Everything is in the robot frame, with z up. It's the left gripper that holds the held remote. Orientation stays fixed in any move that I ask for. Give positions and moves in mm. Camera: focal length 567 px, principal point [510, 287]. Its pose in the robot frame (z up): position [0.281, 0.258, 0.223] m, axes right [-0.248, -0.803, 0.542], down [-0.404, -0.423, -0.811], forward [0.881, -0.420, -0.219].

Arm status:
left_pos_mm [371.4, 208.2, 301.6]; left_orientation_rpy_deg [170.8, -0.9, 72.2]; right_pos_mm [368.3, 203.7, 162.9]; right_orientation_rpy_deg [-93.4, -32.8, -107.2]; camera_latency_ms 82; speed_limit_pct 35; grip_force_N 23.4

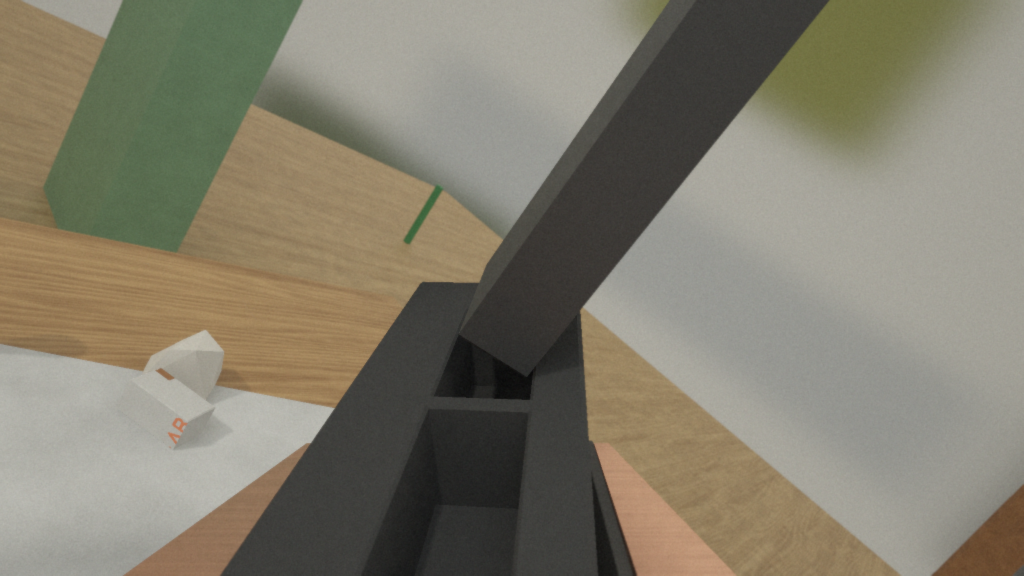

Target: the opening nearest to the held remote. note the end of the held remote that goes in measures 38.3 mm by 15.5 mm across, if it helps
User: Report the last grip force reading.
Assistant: 23.4 N
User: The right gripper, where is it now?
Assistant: [368.3, 203.7, 162.9]
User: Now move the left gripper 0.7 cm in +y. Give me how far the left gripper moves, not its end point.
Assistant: [0.0, 7.0, 0.0]
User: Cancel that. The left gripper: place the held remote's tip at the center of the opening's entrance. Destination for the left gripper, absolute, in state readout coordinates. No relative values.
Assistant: [366.6, 208.0, 296.1]
